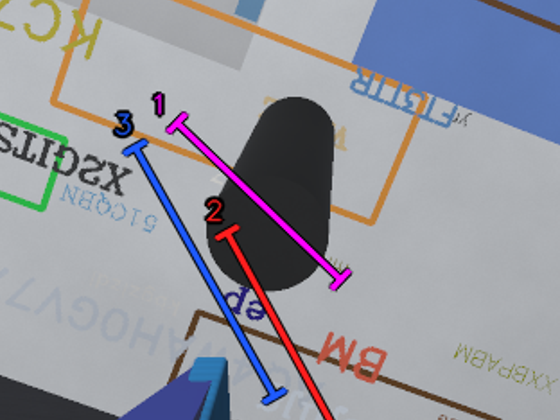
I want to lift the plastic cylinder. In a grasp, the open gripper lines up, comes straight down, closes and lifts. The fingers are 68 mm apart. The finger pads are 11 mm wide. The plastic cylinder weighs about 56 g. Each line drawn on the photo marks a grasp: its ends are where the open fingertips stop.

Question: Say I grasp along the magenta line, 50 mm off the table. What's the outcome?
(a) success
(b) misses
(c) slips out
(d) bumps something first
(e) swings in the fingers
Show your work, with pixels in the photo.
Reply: Open fingertips: (177, 123) and (340, 279)
Way in: clear.
The fingers overlap it by 46 mm from their tips.
Width at the pads: 26 mm
Once gripped, the pads press on it about 20° from head-on.
Weight: about 56 g
Center of mass: (284, 174), 11 mm horizontally from the middle of where it's gripped
The pads can hold that.
Answer: a
